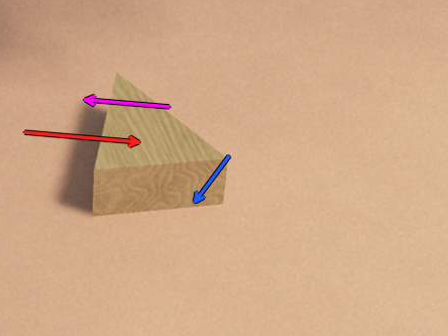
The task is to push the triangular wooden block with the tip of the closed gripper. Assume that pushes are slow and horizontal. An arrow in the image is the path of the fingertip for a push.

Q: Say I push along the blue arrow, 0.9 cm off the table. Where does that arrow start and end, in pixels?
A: From (228, 156) to (195, 201)

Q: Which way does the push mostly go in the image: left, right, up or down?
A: down

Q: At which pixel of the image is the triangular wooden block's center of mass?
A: (143, 152)

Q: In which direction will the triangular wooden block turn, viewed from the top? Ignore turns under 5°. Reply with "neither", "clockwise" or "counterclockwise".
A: clockwise
